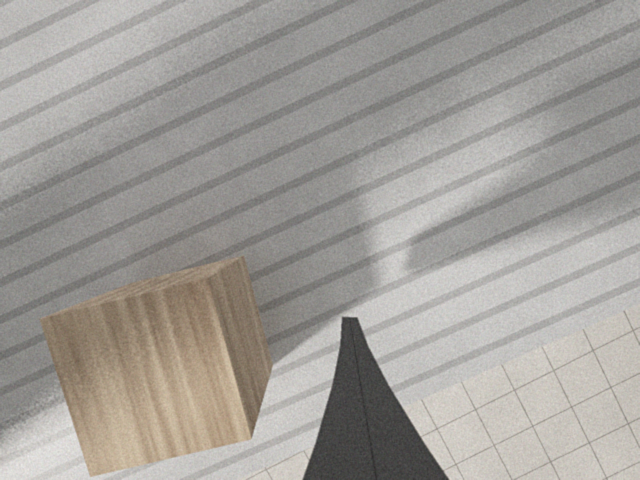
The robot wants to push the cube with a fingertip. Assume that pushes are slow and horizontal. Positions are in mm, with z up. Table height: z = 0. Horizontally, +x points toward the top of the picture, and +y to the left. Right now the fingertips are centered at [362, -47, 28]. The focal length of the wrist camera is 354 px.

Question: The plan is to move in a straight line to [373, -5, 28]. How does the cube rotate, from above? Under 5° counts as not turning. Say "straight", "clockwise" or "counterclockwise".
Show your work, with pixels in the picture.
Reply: The push goes from [348, 330] to [212, 295].
In the picture, it goes mostly left.
The center of mass is at [180, 347]. Projected to the push's height, it's at [173, 353].
The push's line passes above the center of mass.
Pushing left, above the center of mass, turns it counterclockwise.
Answer: counterclockwise
